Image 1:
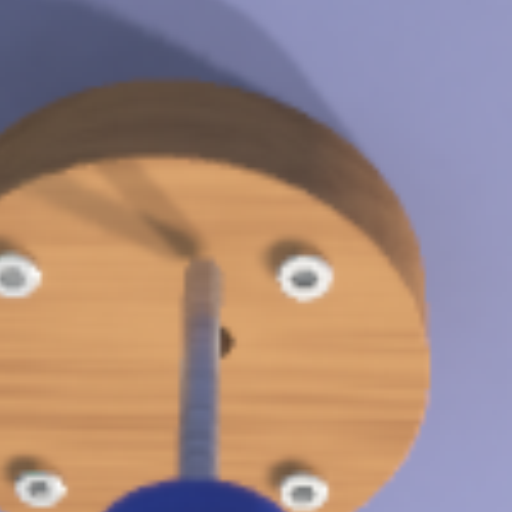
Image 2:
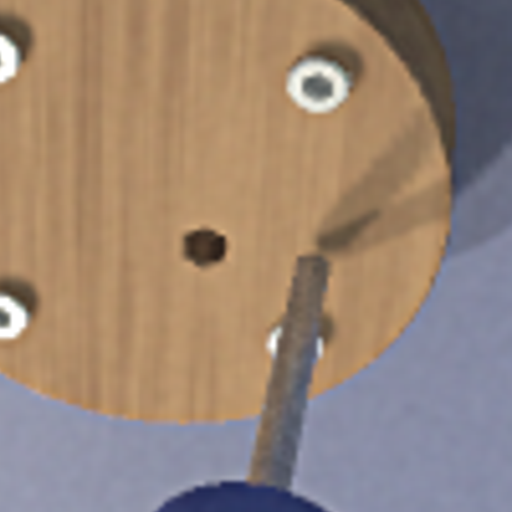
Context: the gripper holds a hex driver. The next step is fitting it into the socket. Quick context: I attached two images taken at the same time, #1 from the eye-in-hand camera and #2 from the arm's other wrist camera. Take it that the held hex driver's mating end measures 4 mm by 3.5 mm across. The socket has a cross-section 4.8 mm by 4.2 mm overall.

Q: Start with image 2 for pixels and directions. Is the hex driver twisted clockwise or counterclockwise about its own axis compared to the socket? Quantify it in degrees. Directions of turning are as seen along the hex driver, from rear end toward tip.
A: Unclear from this view: probably between 14.0 degrees clockwise and 20.0 degrees counterclockwise. I'd look again from closer, or from another side.

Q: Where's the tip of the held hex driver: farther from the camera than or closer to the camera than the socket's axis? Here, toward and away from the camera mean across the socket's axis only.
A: Closer

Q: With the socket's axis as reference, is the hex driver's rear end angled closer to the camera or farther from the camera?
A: Farther

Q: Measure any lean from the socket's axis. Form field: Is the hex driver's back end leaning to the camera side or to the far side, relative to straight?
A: The back end leans 2.7° to the far side.
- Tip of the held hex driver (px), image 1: [202, 269]
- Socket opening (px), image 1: [211, 341]
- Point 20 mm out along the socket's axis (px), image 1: [199, 460]
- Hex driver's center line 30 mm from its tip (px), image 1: [197, 465]
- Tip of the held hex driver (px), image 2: [313, 266]
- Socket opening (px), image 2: [206, 247]
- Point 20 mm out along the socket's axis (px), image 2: [179, 369]
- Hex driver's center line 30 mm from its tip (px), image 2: [271, 471]
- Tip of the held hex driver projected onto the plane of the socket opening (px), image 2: [314, 255]
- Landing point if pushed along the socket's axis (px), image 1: [204, 259]

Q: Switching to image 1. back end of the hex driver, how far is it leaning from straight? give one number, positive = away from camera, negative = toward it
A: +2.1°

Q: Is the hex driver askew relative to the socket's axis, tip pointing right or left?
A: Left
